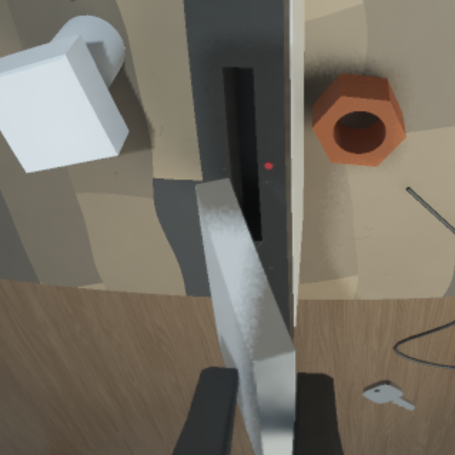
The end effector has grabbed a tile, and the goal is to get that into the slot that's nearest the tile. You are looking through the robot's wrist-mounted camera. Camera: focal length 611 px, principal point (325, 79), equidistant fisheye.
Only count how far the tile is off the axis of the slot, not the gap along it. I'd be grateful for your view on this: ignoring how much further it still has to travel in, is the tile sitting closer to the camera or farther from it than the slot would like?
farther
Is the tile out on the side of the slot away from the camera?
Yes
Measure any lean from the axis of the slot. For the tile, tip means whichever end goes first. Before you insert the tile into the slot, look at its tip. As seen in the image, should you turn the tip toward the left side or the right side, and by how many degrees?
The right side, 22 degrees
